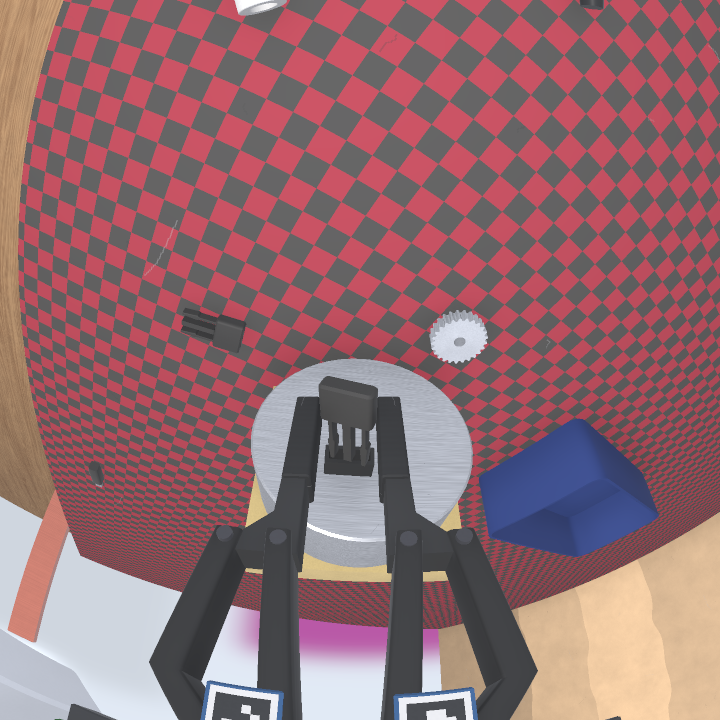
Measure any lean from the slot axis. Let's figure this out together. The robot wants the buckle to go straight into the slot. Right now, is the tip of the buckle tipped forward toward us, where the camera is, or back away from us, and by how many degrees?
Forward toward us, 9 degrees.
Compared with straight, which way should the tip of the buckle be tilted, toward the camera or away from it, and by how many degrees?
Away from the camera, 9°
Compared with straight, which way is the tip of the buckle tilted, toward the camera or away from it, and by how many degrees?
Toward the camera, 9°
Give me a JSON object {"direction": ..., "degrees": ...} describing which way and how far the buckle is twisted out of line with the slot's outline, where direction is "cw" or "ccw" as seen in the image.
{"direction": "cw", "degrees": 20}
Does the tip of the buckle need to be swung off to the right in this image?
No.
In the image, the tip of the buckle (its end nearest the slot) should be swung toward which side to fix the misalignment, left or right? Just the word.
left
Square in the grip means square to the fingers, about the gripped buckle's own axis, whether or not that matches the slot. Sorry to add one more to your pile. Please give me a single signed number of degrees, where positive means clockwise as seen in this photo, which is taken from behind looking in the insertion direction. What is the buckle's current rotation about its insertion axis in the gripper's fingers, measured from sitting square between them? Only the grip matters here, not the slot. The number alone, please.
20
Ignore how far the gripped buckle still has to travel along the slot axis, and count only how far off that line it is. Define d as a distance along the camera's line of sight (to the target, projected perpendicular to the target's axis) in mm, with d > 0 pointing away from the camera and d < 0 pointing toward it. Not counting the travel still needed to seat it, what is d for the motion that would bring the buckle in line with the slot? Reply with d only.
3
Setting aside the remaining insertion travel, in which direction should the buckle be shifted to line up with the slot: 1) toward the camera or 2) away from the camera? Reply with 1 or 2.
2
